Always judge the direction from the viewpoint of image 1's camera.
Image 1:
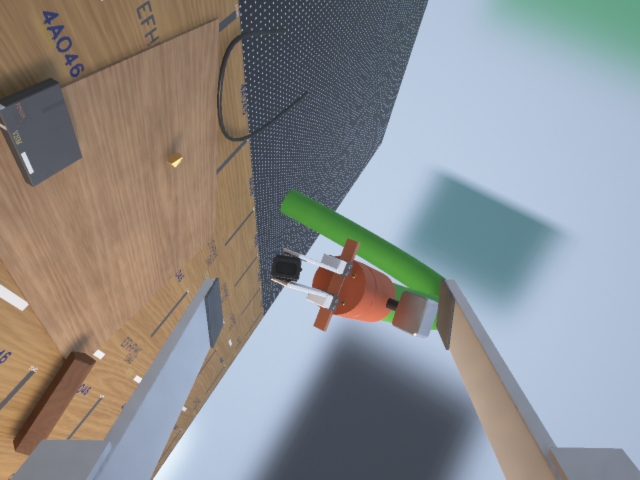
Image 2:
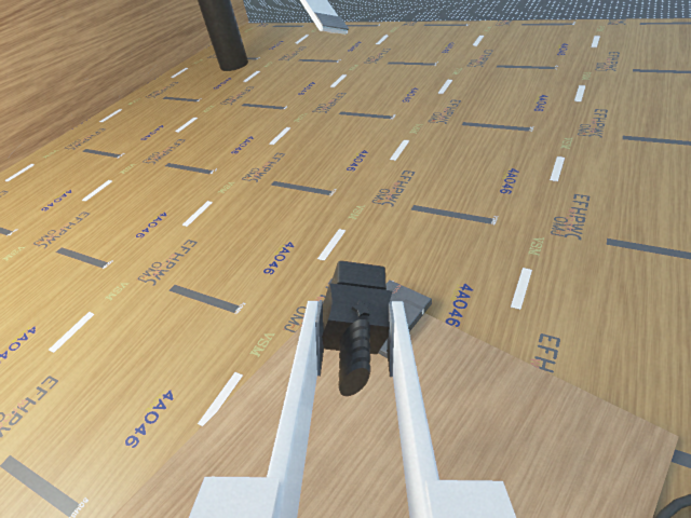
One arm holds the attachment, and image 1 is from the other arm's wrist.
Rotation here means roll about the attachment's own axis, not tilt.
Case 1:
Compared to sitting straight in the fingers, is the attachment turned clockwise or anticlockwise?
Anticlockwise

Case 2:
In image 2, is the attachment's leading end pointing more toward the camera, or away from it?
Away
